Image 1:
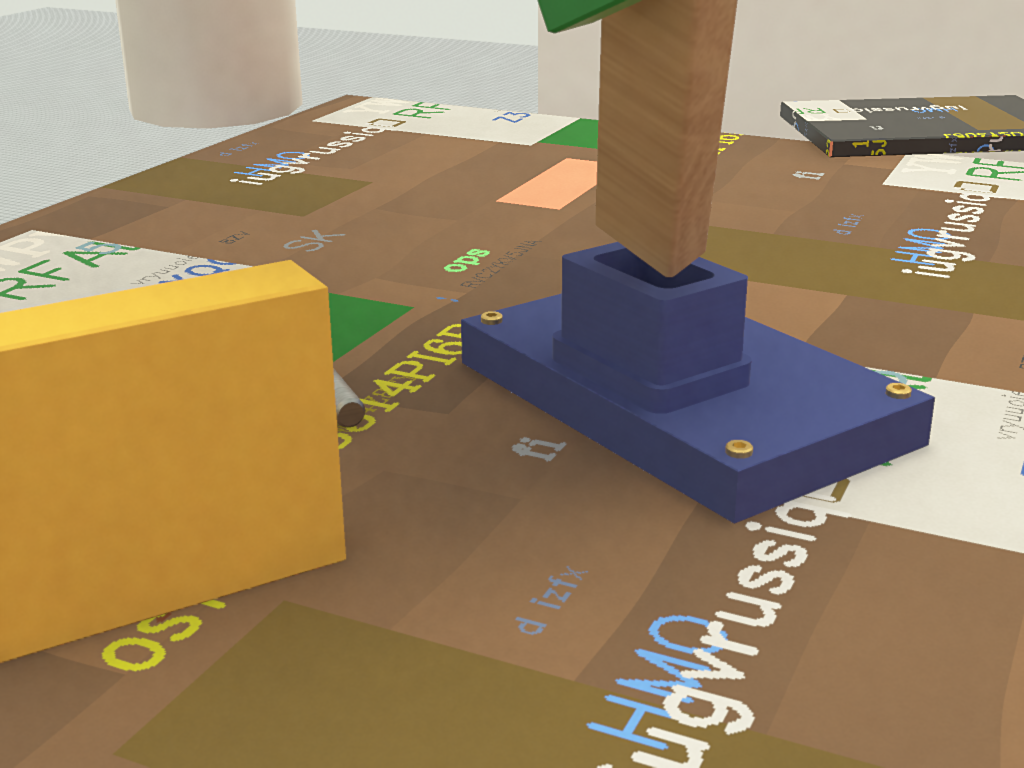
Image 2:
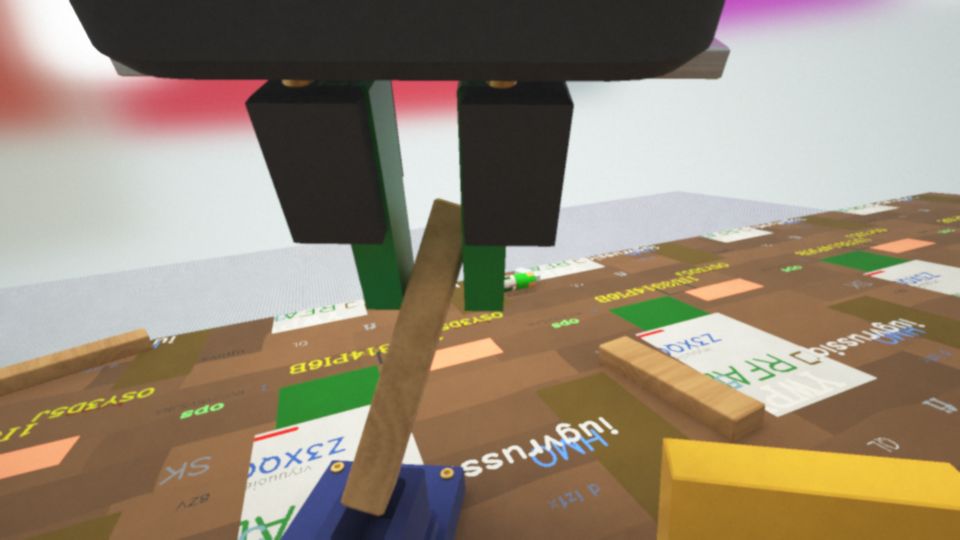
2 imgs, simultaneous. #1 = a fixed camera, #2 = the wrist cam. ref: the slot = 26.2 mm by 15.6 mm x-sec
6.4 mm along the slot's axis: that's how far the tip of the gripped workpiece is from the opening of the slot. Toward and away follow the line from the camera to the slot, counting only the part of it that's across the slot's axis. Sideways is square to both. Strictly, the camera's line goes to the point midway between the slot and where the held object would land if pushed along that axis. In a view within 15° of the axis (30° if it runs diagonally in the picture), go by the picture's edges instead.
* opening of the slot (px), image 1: [652, 266]
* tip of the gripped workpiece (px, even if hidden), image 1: [649, 238]
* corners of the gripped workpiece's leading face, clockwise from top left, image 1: [597, 225], [631, 201], [702, 251], [669, 278]
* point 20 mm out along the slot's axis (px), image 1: [656, 176]
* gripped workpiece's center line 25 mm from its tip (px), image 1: [656, 153]
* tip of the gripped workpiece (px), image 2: [370, 493]
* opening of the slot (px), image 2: [370, 508]
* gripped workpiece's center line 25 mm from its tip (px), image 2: [395, 411]
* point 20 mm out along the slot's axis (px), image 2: [360, 454]
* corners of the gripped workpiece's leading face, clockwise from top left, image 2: [361, 473], [393, 482], [379, 516], [342, 505]
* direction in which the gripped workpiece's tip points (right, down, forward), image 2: [-0.29, 0.96, -0.05]
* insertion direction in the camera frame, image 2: [0.07, 0.95, 0.30]
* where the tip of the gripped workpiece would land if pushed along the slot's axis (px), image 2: [373, 510]
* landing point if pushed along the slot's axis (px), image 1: [648, 266]

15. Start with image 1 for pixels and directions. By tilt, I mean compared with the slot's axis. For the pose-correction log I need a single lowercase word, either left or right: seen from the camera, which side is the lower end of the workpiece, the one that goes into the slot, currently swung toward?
left

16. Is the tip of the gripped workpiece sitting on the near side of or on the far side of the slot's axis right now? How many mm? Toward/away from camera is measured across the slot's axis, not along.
near side, 0.3 mm

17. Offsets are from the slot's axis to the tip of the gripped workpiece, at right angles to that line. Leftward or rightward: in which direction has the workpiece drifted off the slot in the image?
Leftward

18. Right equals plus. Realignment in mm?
0.9 mm

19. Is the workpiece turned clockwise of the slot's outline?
No.

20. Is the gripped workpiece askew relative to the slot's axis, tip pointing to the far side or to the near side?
far side

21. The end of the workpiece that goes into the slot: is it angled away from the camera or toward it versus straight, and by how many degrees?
Away from the camera, 29°
